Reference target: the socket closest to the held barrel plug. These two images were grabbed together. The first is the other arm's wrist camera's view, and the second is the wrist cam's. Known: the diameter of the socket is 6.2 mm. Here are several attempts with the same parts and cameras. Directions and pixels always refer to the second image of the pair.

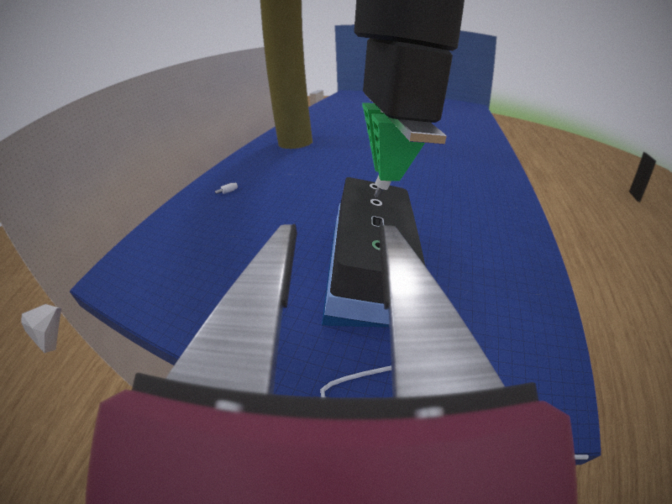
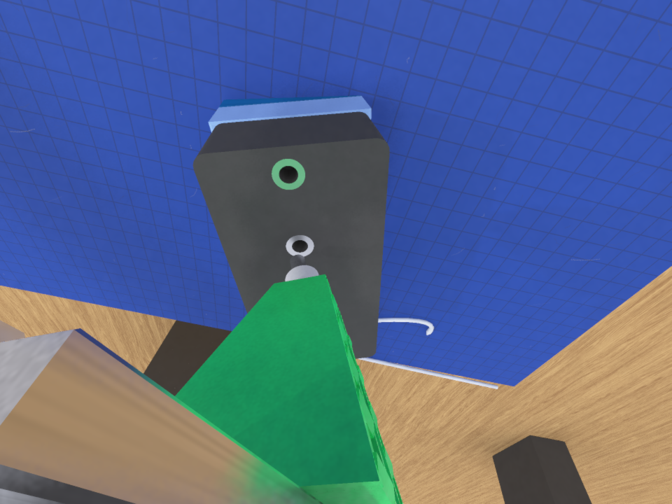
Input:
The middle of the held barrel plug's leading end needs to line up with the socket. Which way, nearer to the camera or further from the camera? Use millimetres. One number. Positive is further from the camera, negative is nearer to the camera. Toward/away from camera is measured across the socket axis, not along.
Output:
-1.3
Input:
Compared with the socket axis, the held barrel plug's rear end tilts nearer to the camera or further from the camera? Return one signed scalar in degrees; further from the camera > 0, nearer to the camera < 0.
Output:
-2.6

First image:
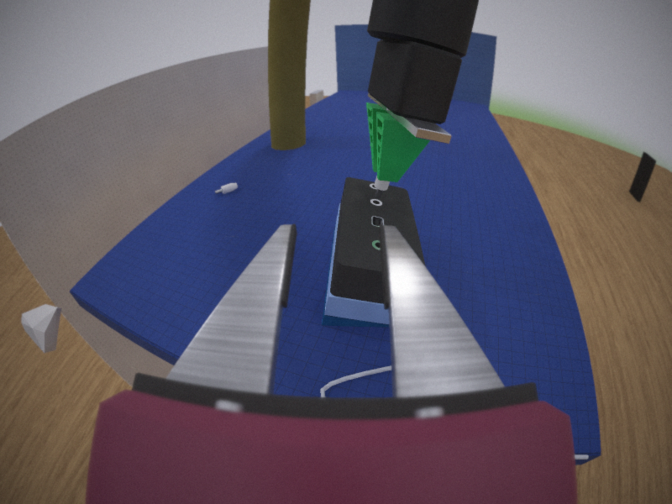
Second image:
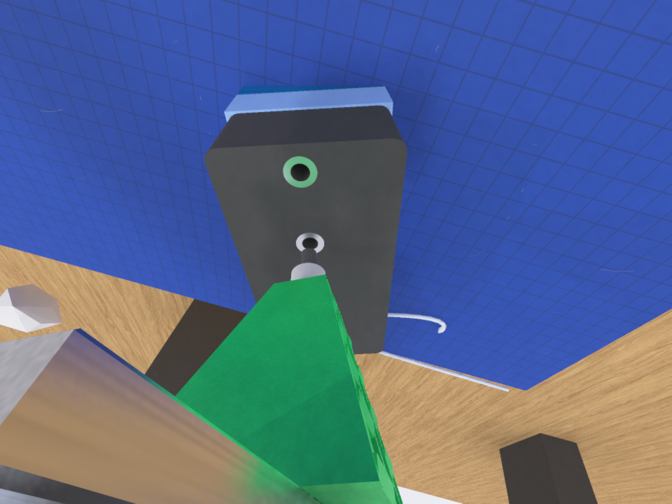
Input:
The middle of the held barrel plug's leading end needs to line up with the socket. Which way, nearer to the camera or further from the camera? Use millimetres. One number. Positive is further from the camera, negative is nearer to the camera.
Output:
0.1
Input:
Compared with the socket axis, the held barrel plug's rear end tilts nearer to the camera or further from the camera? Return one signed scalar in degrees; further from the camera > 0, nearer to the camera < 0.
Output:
1.7

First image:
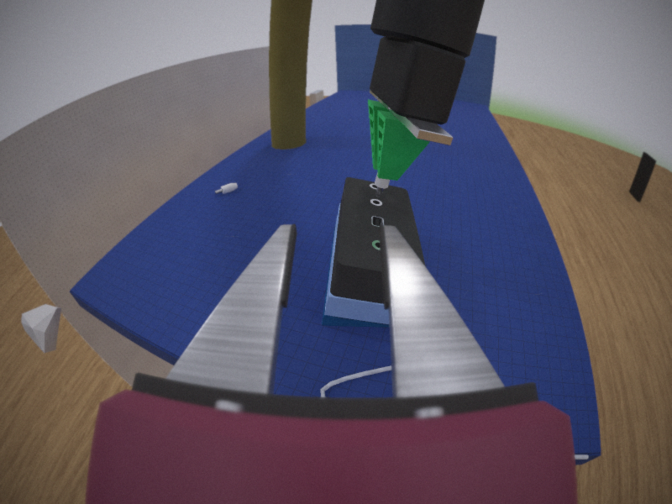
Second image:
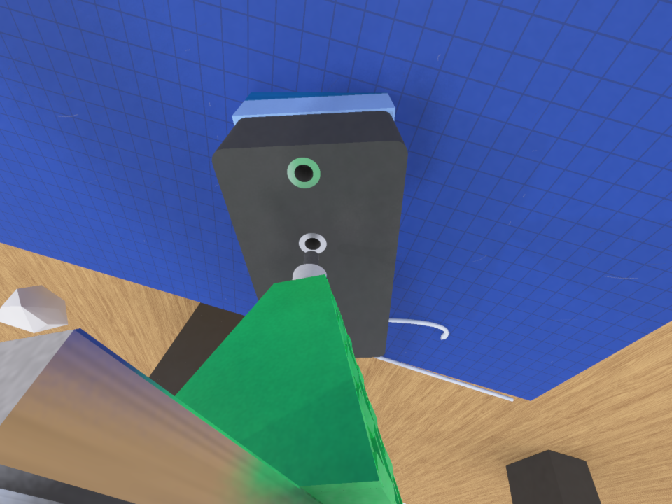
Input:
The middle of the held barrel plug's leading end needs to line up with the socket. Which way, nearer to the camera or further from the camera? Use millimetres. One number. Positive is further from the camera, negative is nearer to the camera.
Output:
0.0
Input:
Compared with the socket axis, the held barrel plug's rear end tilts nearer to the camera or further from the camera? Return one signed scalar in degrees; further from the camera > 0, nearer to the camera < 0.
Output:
0.0

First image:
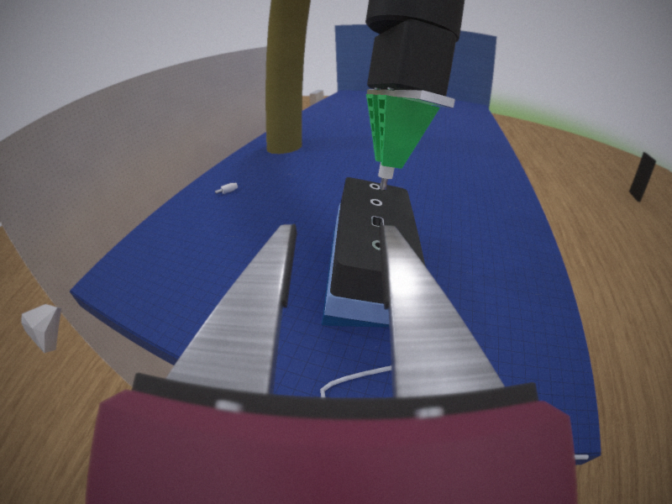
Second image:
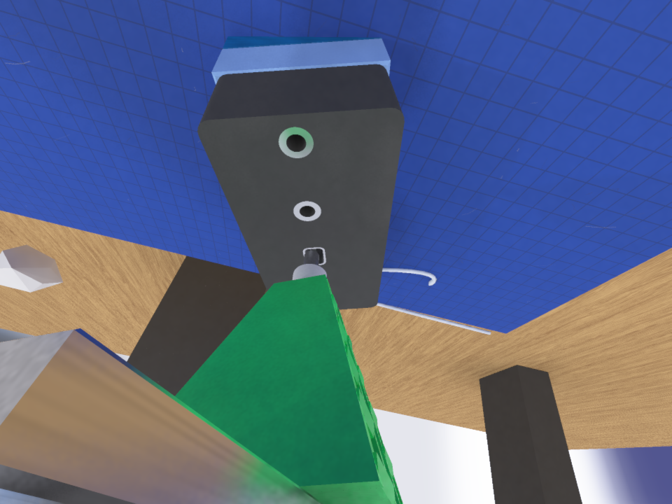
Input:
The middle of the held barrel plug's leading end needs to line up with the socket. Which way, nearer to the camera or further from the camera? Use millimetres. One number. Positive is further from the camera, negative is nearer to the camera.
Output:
-6.2
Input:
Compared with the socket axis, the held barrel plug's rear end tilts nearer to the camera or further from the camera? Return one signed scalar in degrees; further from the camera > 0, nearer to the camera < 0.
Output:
-11.3
